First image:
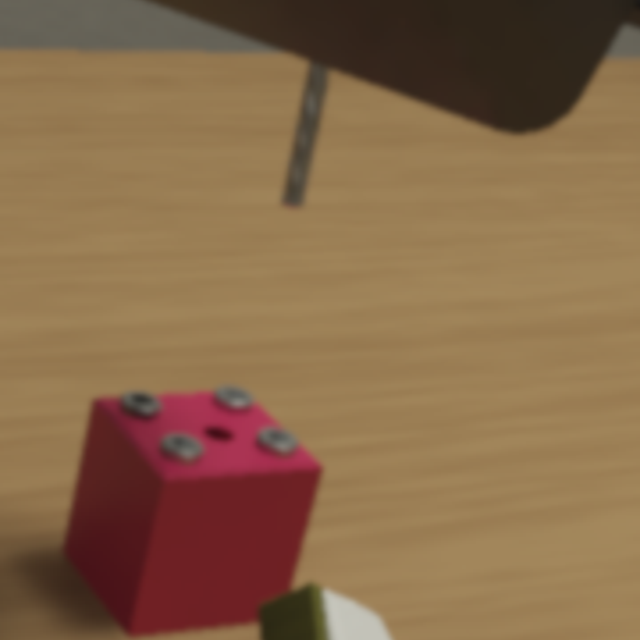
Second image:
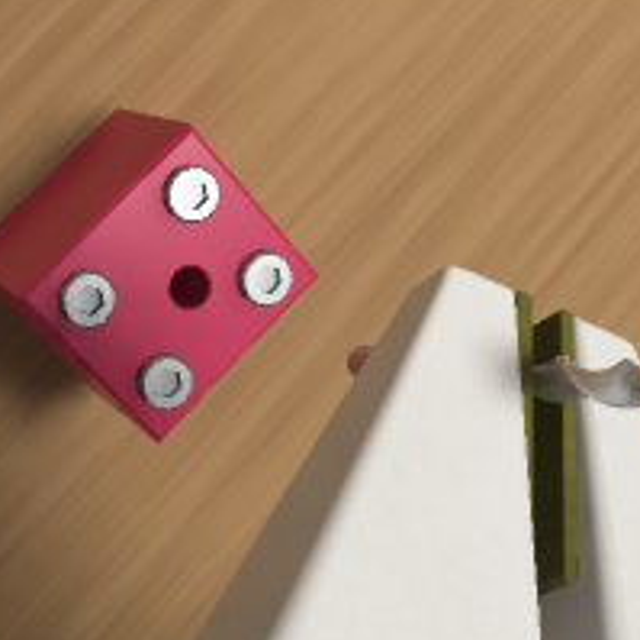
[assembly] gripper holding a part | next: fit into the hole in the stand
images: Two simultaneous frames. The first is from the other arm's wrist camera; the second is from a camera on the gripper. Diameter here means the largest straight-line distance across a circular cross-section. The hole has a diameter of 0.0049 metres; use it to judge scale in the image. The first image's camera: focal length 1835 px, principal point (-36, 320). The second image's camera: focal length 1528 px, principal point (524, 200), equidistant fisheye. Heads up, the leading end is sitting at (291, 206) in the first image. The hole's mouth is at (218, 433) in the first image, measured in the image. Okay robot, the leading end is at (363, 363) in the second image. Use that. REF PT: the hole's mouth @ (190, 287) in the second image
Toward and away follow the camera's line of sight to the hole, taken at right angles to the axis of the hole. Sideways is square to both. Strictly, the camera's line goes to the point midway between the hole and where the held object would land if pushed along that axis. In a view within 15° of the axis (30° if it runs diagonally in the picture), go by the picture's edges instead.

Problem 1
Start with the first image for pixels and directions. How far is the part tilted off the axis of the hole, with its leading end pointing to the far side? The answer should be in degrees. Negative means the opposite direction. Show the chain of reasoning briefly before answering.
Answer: Leading end at (291, 206)
10 mm back along its center line: (305, 138)
If it were straight, that would be at (307, 141)
The difference has a component of 3.9 px to the far side
At about 2.09 px/mm, that's 3.9 / 2.09 = 1.9 mm
Its tail end leans asin(1.9 / 10) = 11° that way, so its leading end points to the near side
Answer: -11
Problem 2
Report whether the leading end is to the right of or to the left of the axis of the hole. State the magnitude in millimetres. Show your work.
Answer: Leading end at (291, 206), hole at (218, 433)
Gap along the axis ≈ 38.7 mm
Pushed straight in, it lands at (235, 440)
Its miss has a component of 18.4 px right
Scale that way ≈ 6.6 px/mm
Offset = 18.4 / 6.6 = 2.8 mm
Answer: 2.8 mm right
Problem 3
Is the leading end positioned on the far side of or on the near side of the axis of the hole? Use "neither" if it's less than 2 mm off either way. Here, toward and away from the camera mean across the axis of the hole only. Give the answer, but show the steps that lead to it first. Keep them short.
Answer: The first image: leading end at (291, 206), hole at (218, 433)
The second image: leading end at (363, 363), hole at (190, 287)
Let g be the gap along the axis, d the offset away from the first image's camera, and s the offset to the right in the first image
s ≈ 2.8 mm
In the first image it looks 34.2 mm out along the axis: 0.9 g + 0.45 d = 34.2
In the second image it looks -0.8 mm across the axis (down is positive): -0.82 d - 0.57 s = -0.8
Solving: g = 38.5 mm, d = -1.0 mm
Answer: neither
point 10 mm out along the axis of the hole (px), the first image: (231, 375)
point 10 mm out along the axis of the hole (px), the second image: (221, 303)
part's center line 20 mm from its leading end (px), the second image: (459, 371)
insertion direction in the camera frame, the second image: [-0.54, -0.12, 0.84]
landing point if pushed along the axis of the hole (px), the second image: (213, 292)
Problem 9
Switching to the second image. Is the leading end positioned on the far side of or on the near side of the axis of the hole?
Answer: far side
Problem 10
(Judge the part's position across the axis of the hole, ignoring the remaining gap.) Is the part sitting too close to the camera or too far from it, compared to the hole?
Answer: Too far
